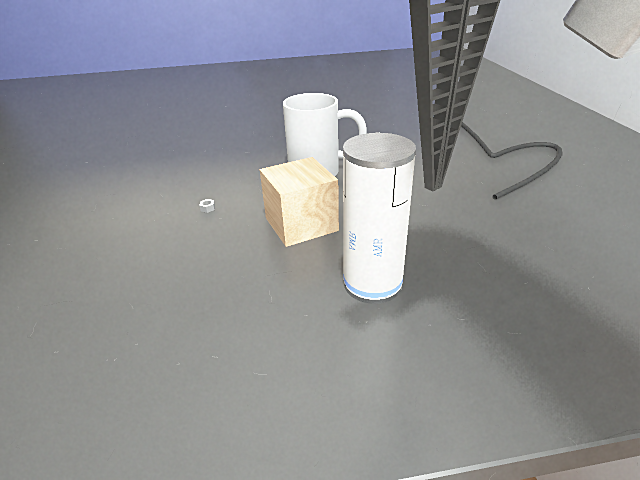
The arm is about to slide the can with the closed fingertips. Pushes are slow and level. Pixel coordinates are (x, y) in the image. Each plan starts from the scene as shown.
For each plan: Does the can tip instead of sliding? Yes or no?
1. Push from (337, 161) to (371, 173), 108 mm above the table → Yes
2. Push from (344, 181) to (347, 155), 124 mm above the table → Yes
